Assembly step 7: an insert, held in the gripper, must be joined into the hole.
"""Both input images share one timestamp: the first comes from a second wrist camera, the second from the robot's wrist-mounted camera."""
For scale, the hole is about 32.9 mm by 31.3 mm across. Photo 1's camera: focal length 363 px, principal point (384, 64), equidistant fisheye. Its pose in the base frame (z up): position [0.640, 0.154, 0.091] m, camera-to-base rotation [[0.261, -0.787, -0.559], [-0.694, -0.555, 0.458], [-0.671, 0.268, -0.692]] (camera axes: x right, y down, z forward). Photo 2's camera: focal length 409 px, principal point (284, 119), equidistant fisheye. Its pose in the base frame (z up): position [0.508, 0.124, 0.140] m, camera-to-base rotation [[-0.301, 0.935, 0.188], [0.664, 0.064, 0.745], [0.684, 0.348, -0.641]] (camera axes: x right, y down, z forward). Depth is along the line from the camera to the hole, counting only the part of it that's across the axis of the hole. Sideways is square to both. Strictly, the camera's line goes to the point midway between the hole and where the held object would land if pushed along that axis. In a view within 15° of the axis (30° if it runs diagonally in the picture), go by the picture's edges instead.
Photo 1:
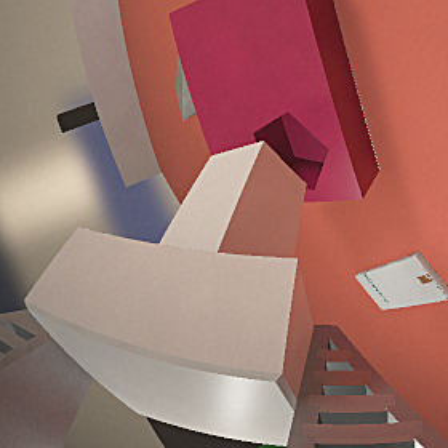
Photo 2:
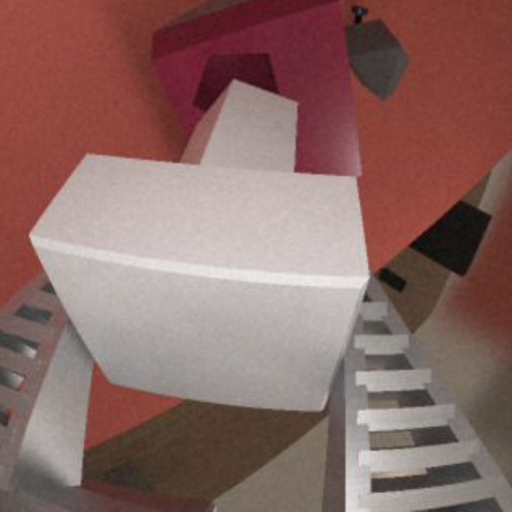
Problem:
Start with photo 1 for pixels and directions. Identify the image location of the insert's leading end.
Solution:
(255, 182)
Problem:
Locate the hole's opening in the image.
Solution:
(289, 153)
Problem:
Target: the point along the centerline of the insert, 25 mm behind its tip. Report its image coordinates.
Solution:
(236, 235)
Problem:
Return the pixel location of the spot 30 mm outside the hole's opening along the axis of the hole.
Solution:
(245, 191)
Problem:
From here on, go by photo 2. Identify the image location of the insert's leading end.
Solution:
(250, 128)
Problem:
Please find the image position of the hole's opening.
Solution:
(237, 89)
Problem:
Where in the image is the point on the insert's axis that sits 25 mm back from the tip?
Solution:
(239, 177)
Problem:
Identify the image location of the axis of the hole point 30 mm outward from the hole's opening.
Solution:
(255, 140)
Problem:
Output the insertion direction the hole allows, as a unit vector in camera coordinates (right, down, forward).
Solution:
[-0.26, -0.57, 0.78]
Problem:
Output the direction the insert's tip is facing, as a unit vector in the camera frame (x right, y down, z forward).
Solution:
[0.05, -0.49, 0.87]
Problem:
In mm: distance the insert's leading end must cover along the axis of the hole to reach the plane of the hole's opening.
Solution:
23.9 mm
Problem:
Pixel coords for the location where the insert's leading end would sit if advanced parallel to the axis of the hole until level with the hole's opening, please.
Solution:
(237, 88)
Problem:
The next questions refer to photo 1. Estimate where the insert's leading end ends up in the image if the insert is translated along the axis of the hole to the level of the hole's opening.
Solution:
(289, 154)
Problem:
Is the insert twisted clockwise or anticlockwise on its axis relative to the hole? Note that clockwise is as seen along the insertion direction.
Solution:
clockwise
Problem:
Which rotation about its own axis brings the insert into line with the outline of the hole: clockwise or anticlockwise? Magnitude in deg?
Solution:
16° anticlockwise
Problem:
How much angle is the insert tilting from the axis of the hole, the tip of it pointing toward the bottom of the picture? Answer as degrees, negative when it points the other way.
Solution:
-17
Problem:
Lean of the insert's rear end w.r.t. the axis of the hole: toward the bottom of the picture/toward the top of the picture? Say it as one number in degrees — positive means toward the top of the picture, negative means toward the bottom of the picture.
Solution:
-17
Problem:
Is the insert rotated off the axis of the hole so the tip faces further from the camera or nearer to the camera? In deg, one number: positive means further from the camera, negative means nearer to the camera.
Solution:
10
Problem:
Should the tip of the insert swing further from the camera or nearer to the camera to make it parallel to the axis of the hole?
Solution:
nearer
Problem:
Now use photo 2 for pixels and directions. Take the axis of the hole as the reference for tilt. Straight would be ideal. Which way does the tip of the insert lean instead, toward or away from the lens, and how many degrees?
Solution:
Away from the lens, 11°
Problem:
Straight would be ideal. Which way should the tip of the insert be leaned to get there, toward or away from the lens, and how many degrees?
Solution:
Toward the lens, 11°
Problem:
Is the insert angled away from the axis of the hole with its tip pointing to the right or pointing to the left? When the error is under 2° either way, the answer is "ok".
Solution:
right
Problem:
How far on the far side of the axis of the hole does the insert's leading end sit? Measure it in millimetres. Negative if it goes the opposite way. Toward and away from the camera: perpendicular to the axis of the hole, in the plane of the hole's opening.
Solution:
-0.1
